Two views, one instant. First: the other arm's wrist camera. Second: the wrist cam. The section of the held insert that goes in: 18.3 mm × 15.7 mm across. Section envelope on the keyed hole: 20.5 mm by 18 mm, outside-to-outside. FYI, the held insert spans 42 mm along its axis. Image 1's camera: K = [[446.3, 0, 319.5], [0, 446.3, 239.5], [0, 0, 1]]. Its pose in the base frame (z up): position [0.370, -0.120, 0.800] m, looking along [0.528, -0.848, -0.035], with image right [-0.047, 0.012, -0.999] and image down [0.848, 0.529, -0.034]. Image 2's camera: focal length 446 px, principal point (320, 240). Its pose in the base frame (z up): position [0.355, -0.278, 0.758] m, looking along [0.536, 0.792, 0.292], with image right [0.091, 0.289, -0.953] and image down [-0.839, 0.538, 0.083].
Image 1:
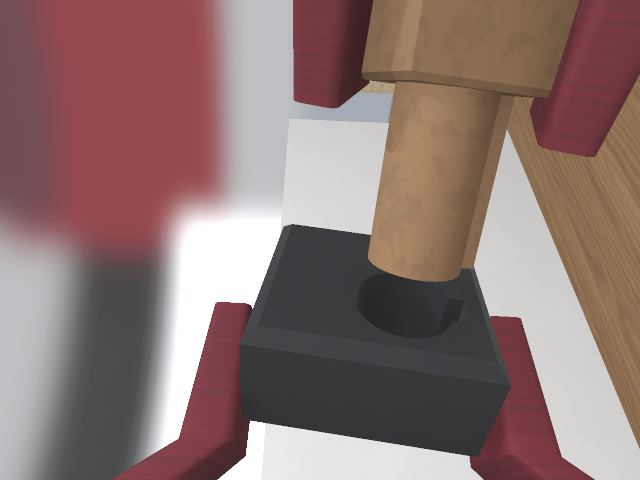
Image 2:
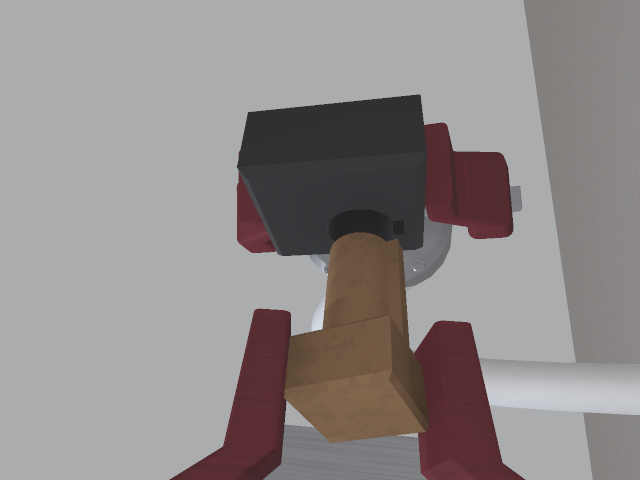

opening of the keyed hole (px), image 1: (403, 302)
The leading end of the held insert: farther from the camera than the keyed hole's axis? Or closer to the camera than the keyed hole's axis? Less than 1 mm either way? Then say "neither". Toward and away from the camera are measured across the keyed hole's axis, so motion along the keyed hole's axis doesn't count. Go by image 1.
neither
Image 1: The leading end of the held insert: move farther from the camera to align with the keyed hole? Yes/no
no
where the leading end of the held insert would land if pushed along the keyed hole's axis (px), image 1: (403, 300)
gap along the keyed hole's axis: 8.4 mm
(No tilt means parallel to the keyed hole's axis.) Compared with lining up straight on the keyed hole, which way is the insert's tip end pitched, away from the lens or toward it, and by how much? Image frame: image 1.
Toward the lens, 13°
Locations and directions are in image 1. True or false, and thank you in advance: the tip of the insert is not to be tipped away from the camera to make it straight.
False
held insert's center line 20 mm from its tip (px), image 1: (436, 145)
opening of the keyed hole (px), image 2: (360, 229)
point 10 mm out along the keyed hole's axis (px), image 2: (360, 262)
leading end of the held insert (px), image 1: (413, 262)
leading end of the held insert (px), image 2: (360, 255)
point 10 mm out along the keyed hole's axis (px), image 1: (415, 257)
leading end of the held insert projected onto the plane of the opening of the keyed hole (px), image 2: (360, 228)
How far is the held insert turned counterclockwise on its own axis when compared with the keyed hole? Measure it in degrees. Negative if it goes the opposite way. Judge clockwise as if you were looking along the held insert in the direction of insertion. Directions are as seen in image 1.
18
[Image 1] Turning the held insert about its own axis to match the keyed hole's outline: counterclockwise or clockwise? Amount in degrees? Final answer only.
18° clockwise
